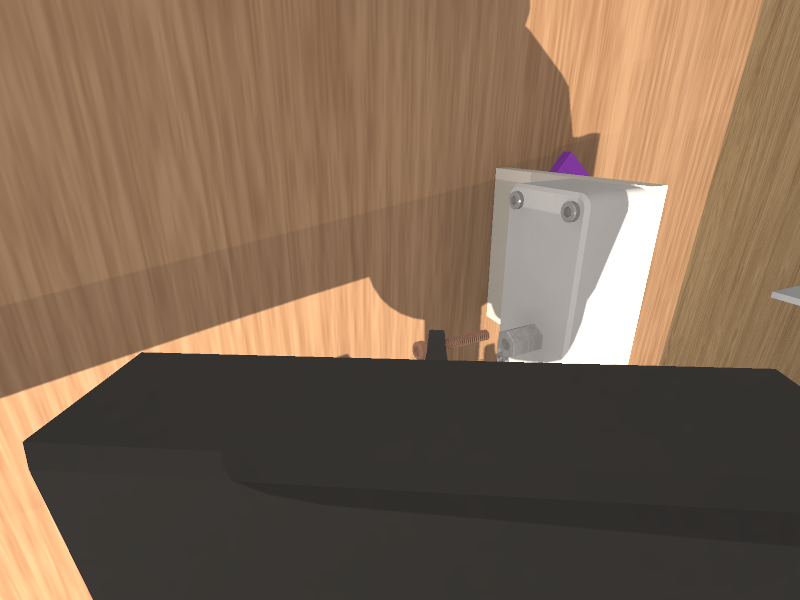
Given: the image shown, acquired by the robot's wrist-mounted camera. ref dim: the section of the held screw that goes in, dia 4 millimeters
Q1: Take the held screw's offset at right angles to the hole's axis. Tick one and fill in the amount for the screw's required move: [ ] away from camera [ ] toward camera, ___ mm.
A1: Toward camera, 7.8 mm

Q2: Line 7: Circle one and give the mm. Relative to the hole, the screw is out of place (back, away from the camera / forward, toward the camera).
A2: Back, away from the camera, 7.8 mm

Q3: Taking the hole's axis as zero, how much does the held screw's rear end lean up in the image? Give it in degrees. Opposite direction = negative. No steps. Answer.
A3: 0

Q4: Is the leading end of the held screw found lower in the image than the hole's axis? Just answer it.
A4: no

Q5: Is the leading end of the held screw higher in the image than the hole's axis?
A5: yes

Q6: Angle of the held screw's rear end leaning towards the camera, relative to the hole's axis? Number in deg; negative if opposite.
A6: 8

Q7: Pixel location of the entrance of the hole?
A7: (505, 344)

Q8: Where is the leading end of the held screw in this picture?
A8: (486, 334)

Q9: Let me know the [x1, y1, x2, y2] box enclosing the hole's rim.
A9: [501, 338, 509, 350]

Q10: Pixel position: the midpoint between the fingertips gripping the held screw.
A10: (436, 339)

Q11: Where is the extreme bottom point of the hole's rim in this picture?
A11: (507, 350)

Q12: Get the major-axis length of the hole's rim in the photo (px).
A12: 12 px

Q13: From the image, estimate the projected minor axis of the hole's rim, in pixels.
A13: 7 px

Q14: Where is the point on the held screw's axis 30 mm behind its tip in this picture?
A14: (417, 351)

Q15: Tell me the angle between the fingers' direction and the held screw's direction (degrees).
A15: 55°

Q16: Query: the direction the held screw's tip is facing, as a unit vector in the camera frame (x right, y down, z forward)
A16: [0.86, -0.14, 0.49]

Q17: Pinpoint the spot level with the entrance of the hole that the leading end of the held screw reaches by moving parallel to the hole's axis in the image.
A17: (489, 333)

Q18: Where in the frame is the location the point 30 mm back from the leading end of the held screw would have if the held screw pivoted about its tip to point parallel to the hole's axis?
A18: (412, 352)
